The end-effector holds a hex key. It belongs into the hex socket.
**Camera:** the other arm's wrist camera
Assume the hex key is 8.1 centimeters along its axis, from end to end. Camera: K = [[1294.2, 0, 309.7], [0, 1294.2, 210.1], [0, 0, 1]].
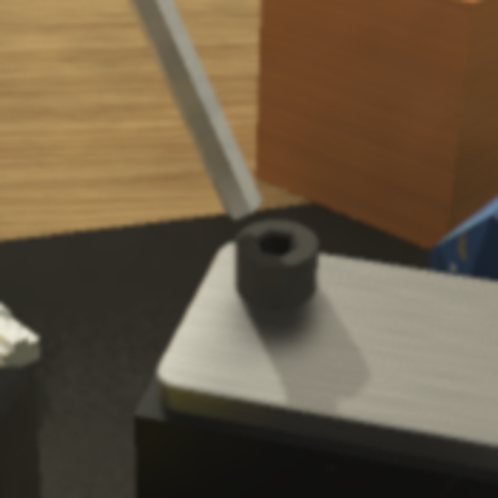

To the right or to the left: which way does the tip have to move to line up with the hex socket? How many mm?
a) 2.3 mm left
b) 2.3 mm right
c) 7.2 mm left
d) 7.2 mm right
d

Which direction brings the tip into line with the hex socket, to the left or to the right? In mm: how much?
right, 7.2 mm

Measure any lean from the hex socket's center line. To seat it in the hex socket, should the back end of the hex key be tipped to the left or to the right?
right

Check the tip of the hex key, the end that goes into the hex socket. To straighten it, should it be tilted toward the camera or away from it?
Away from it

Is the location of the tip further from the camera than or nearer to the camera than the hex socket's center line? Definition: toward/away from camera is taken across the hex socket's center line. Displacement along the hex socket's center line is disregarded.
further

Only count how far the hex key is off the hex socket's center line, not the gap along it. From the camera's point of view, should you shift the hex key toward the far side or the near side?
The near side

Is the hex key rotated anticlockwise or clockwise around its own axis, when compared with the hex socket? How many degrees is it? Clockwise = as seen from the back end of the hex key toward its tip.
Hard to tell from this view: probably between 10.0° clockwise and 20.0° anticlockwise. A closer look or another angle would help.

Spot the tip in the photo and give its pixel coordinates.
(244, 209)

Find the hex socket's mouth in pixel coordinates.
(276, 242)

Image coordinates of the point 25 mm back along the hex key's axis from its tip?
(201, 114)

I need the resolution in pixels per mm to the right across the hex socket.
4.5

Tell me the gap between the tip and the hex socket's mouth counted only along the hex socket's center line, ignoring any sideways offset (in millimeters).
3.7 mm

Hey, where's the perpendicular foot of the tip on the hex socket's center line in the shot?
(276, 228)

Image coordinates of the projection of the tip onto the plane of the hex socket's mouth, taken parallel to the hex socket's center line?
(244, 223)
